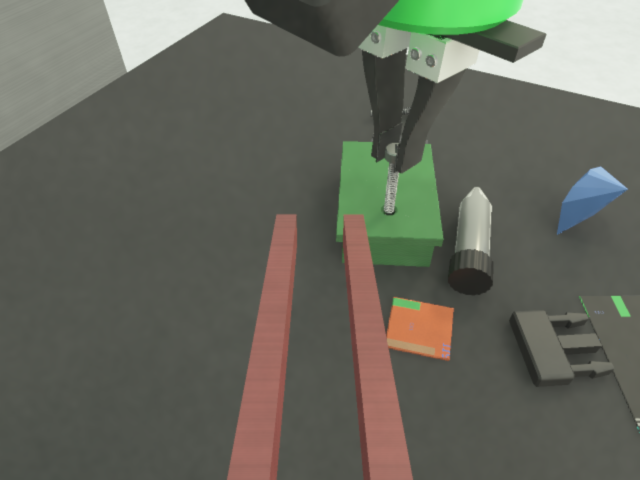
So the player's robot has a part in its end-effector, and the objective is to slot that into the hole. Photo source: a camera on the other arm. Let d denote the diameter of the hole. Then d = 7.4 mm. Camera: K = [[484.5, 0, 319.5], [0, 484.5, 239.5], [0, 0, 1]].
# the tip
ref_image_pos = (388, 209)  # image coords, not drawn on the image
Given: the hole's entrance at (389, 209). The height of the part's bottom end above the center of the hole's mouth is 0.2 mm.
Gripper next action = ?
It's lined up and straight, so push it straight in.
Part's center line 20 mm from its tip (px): (392, 183)
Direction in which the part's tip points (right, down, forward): [0.02, 0.68, 0.73]
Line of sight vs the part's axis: 47°
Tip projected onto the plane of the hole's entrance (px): (388, 210)
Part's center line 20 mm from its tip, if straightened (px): (392, 183)
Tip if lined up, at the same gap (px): (389, 209)
